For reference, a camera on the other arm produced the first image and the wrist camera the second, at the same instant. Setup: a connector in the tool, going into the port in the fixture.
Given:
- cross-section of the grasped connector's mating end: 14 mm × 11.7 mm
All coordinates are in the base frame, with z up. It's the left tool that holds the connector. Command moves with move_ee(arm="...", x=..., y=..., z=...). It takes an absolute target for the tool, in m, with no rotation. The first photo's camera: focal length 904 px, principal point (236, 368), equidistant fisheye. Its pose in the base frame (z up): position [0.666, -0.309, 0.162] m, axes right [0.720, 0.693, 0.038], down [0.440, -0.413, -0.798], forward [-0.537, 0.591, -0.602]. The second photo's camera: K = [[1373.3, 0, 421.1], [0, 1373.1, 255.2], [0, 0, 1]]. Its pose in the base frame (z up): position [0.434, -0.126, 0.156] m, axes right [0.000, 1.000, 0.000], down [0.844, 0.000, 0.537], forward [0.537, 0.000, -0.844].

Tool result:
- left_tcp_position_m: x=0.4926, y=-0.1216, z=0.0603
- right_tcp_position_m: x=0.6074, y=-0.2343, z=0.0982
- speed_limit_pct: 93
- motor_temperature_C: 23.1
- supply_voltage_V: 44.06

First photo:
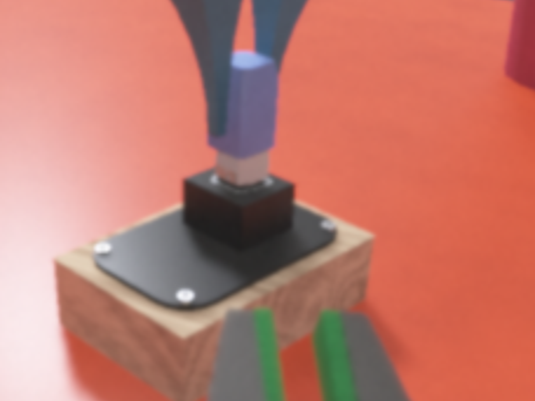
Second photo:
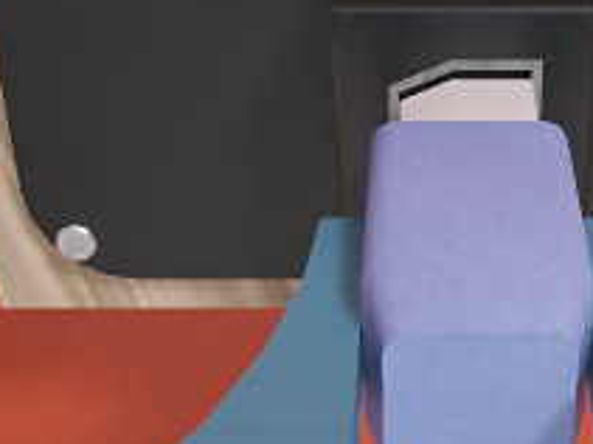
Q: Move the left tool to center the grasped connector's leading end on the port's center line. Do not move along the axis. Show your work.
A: Now at x=0.4926, y=-0.1216, z=0.0603
Move by x=0.0001, y=0.0000, z=0.0000
x: 0.4926 + 0.0001 = 0.4927
y: -0.1216 + 0.0000 = -0.1216
z: 0.0603 + 0.0000 = 0.0603
Answer: move_ee(arm="left", x=0.4927, y=-0.1216, z=0.0603)

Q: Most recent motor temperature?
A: 23.1 C
